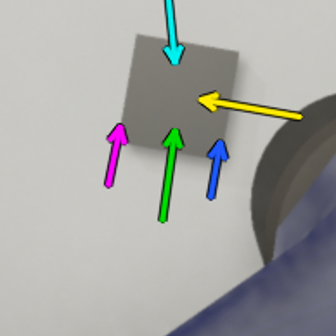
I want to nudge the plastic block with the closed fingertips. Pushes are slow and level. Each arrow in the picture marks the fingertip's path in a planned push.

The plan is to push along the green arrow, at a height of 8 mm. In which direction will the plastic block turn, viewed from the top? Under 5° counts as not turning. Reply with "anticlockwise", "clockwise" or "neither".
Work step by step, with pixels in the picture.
The push goes from (162, 219) to (175, 131).
In the picture, it goes mostly up.
The center of mass is at (179, 95).
The push's line passes through the center of mass.
Pushing up, through the center of mass, slides it with almost no turn.
Answer: neither
